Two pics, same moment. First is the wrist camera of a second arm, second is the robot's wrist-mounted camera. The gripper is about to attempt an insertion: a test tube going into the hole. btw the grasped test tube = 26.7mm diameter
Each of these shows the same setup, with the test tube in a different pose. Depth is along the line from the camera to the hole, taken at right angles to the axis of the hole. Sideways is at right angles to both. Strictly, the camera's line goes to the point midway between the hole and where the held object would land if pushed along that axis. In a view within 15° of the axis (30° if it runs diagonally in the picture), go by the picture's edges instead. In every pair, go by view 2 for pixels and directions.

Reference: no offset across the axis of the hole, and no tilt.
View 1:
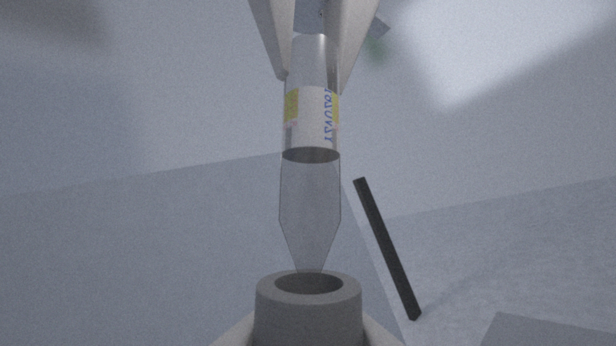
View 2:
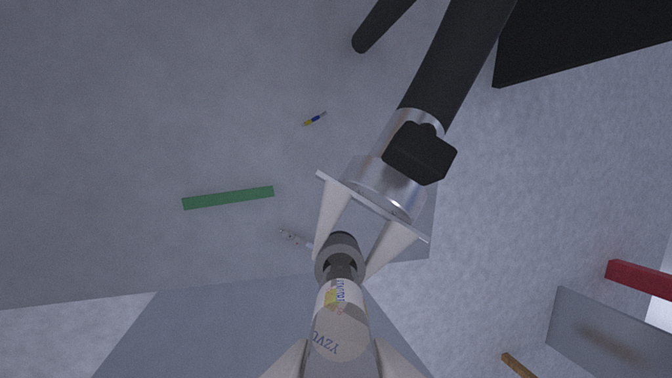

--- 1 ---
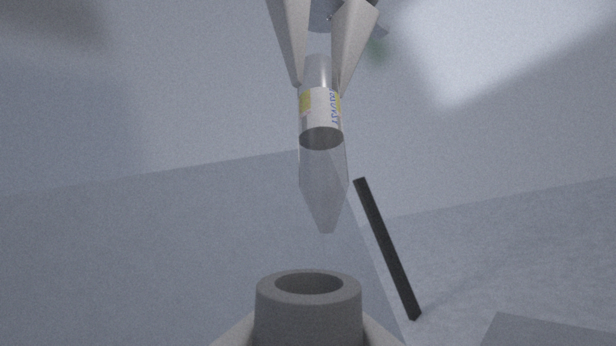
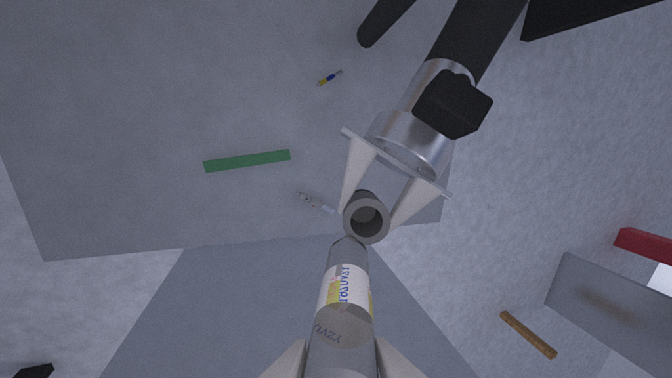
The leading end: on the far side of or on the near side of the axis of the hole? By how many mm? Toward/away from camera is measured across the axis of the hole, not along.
far side, 5.2 mm

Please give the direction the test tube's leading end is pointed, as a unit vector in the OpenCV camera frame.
[0.07, -0.30, 0.95]

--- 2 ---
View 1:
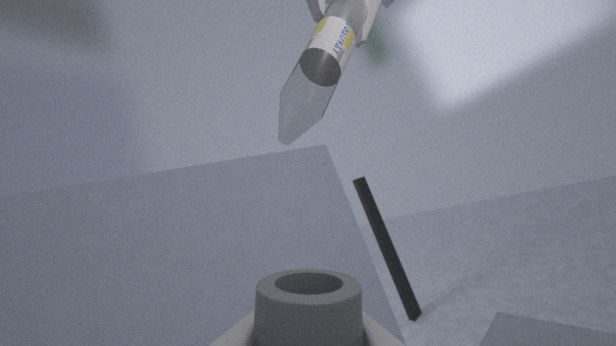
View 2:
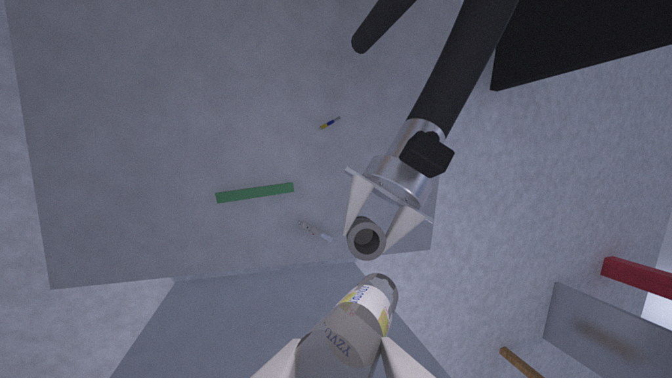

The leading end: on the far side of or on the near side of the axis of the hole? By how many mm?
far side, 18.7 mm

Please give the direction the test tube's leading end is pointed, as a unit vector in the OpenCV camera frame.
[0.36, 0.10, 0.93]

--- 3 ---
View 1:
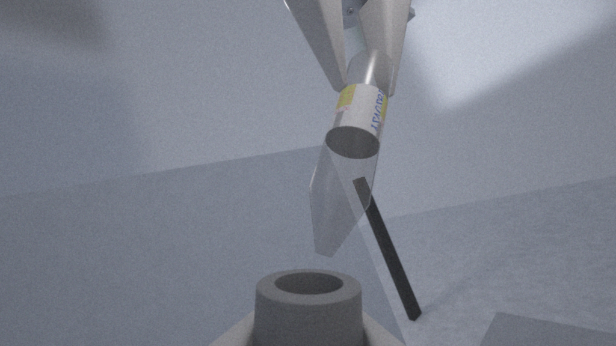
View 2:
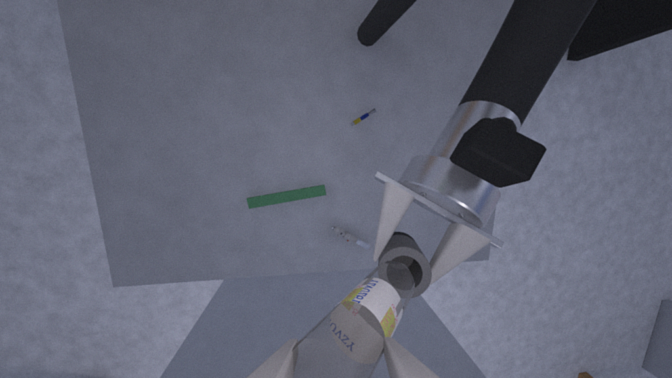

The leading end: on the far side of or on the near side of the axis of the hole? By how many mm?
near side, 7.9 mm

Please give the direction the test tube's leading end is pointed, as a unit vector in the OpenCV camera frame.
[0.50, -0.06, 0.86]
